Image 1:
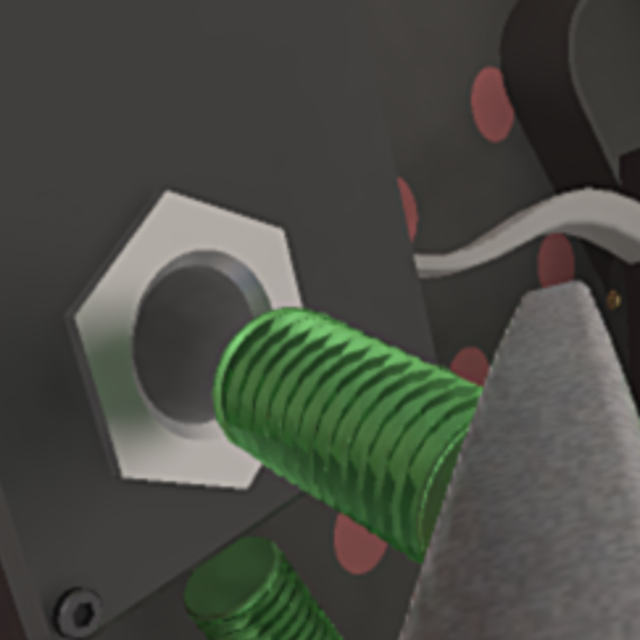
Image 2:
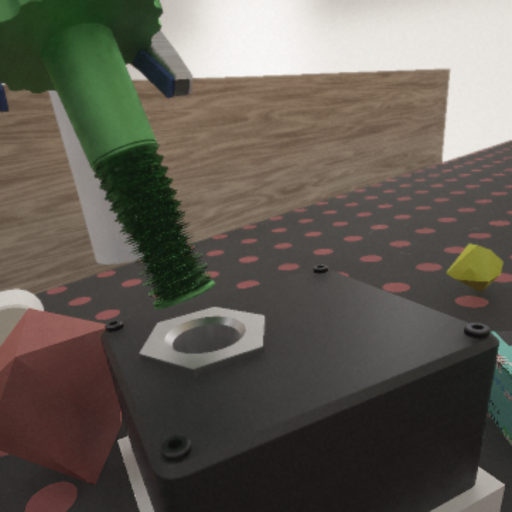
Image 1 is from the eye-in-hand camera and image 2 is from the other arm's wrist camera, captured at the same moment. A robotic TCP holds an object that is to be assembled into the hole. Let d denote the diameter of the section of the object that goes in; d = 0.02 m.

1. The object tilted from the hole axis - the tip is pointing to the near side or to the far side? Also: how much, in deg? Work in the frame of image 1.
far side, 12°

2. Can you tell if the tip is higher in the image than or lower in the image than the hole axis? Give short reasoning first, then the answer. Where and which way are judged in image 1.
Tip at x=279, y=379, hole at x=208, y=345
Gap along the axis ≈ 12.8 mm
Pushed straight in, it lands at x=209, y=375
Its miss has a component of 30.3 px toward the bottom of the picture
Scale that way ≈ 7.6 px/mm
Offset = 30.3 / 7.6 = 4.0 mm
Final answer: lower

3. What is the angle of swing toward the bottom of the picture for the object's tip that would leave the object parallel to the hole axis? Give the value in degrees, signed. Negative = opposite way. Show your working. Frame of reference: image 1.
Tip at x=279, y=379
30 mm back along its center line: x=423, y=458
If it were straight, that would be at x=470, y=389
The difference has a component of 69.6 px toward the bottom of the picture
At about 9.04 px/mm, that's 69.6 / 9.04 = 7.7 mm
Its back end leans asin(7.7 / 30) = 15° that way, so its tip points toward the top of the picture
Final answer: 15

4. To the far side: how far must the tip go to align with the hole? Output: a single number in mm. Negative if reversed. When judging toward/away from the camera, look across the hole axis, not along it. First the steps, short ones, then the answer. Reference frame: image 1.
Image 1: tip at x=279, y=379, hole at x=208, y=345
Image 2: tip at x=185, y=297, hole at x=205, y=333
Let g be the gap along the axis, d the offset away from image 1's camera, and s the offset downward in image 1
s ≈ 4.0 mm
In image 1 it looks 8.8 mm out along the axis: 0.67 g + 0.74 d - 0.01 s = 8.8
In image 2 it looks 11.6 mm out along the axis: 0.9 g - 0.43 d + 0.05 s = 11.6
Solving: g = 12.8 mm, d = 0.3 mm
Final answer: -0.3
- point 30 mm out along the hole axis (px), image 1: x=382, y=351
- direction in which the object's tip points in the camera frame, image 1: [-0.67, -0.26, 0.70]
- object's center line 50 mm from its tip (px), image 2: x=112, y=127
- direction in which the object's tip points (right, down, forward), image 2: [0.37, 0.90, 0.21]
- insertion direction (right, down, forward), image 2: [0.12, 0.90, 0.42]
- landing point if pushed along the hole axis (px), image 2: x=192, y=335
